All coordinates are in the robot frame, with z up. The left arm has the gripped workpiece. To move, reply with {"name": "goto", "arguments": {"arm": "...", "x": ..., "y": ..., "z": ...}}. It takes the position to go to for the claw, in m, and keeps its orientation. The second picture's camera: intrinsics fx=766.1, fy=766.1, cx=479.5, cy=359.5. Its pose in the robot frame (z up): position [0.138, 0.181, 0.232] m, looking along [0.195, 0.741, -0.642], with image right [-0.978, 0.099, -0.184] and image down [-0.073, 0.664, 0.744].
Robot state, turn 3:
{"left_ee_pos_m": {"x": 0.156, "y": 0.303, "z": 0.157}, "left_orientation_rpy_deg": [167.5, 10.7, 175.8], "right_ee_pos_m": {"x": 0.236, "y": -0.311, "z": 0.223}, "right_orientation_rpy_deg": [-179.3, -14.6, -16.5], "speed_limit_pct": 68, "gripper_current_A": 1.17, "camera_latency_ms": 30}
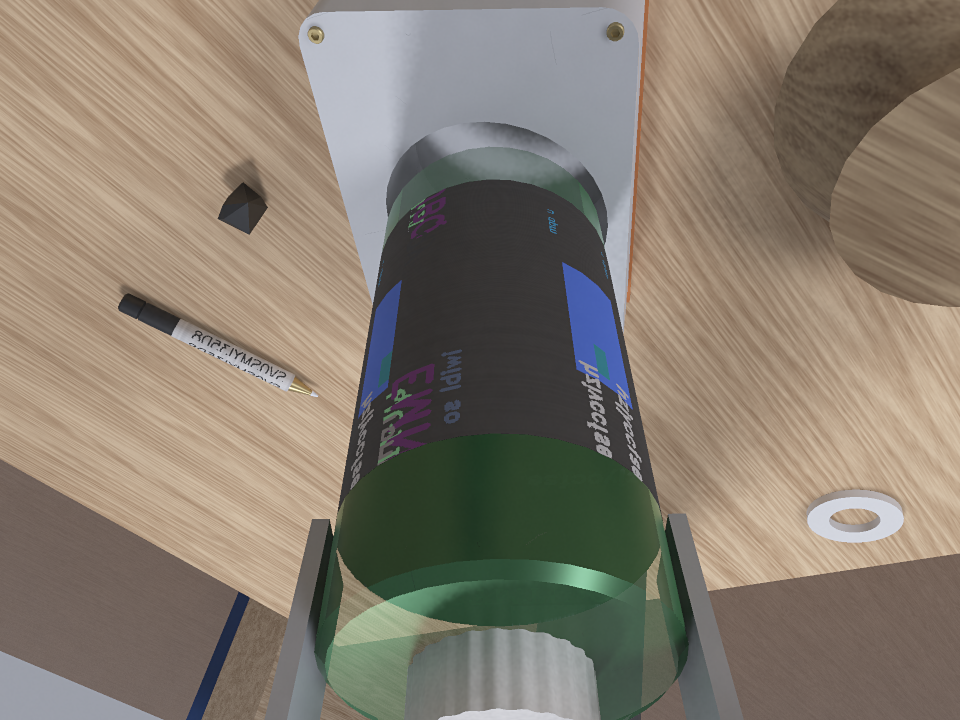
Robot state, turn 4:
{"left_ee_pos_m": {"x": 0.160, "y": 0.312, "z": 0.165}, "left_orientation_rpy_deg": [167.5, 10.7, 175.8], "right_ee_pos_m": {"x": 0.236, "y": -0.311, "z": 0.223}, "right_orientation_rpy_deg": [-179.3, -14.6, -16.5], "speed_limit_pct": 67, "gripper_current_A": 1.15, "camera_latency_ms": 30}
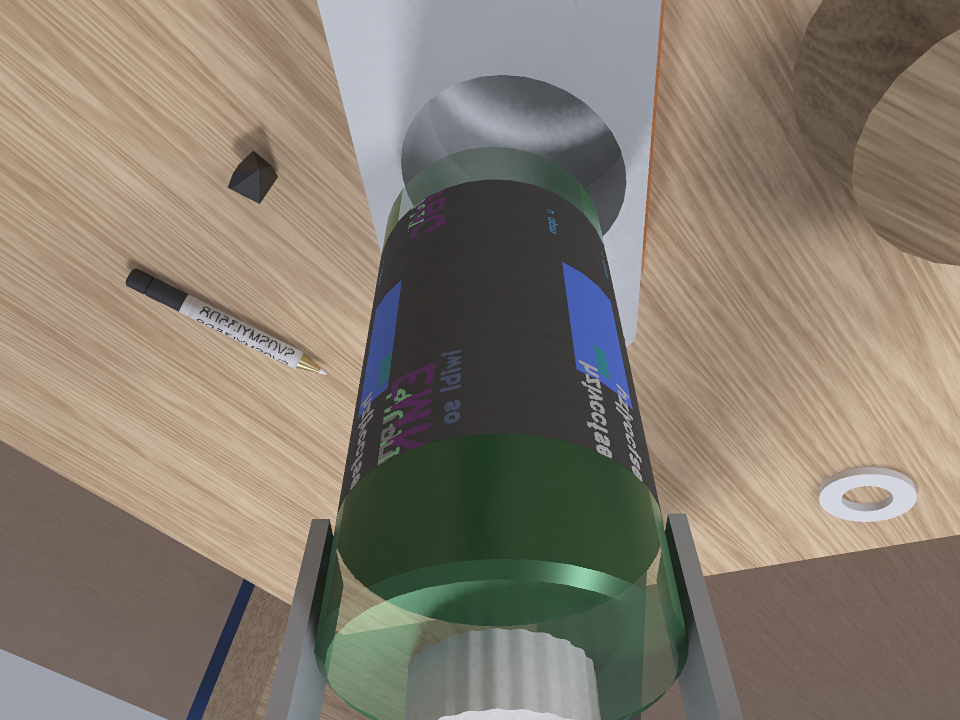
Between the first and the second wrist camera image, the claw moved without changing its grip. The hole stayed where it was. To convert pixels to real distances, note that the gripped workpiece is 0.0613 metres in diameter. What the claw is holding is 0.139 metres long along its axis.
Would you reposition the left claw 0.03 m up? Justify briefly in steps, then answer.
Now at {"x": 0.160, "y": 0.312, "z": 0.165}
Move by {"x": 0.000, "y": 0.000, "z": 0.030}
x: 0.160 + 0.000 = 0.160
y: 0.312 + 0.000 = 0.312
z: 0.165 + 0.030 = 0.195
Answer: {"name": "goto", "arguments": {"arm": "left", "x": 0.160, "y": 0.312, "z": 0.195}}
